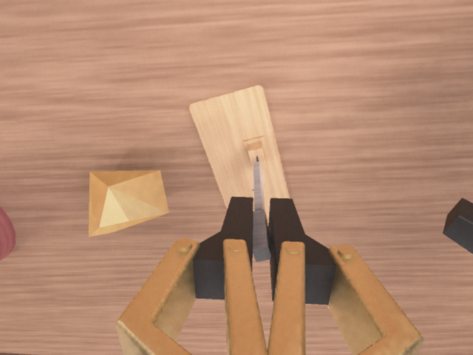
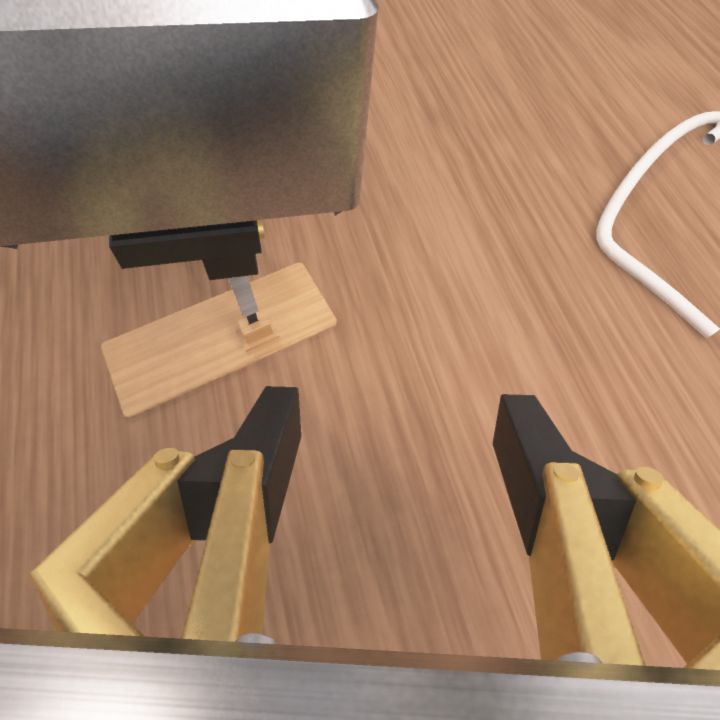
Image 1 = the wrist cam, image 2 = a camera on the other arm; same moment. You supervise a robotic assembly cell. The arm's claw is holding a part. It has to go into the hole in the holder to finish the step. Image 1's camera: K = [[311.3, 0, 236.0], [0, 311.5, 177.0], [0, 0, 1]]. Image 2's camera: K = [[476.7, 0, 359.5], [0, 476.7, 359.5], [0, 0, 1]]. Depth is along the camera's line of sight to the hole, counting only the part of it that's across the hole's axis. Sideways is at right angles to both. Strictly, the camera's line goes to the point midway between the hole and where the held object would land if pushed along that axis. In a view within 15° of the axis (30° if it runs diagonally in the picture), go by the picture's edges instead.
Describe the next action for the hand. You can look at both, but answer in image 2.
It's lined up and straight, so push it straight in.
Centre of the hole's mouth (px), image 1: (257, 160)
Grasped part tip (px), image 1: (257, 160)
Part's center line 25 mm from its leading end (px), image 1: (258, 185)
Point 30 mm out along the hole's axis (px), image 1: (259, 192)
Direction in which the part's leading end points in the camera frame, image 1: [0.03, -0.52, 0.85]
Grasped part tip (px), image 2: (253, 321)
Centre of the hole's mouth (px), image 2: (253, 322)
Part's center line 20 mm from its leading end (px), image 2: (244, 295)
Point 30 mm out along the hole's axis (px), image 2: (238, 280)
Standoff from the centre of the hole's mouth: 0.2 mm
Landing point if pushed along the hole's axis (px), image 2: (253, 321)
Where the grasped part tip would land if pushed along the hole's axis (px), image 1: (257, 159)
